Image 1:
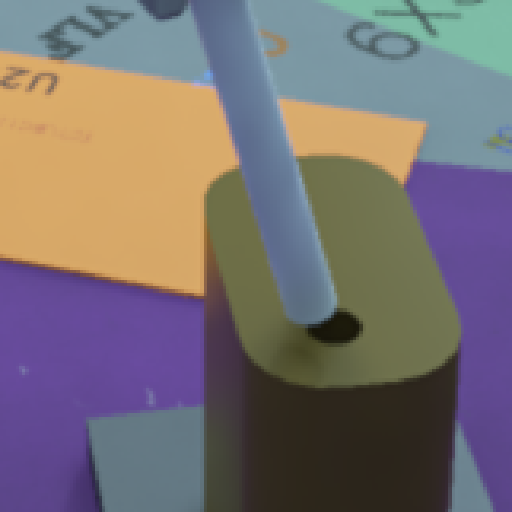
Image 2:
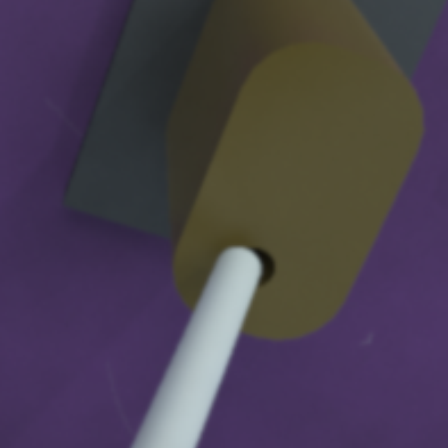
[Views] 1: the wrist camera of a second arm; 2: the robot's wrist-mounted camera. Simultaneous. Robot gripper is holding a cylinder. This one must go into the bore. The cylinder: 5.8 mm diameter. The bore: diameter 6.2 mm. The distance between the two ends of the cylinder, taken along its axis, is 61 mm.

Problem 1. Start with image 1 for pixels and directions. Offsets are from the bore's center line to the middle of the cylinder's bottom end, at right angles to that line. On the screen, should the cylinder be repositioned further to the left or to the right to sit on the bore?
It should be repositioned further to the right.

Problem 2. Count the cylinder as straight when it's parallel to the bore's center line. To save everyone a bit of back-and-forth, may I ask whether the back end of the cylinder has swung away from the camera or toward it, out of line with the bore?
Toward

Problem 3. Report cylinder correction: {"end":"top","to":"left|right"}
{"end":"top","to":"right"}

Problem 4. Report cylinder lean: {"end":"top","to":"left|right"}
{"end":"top","to":"left"}
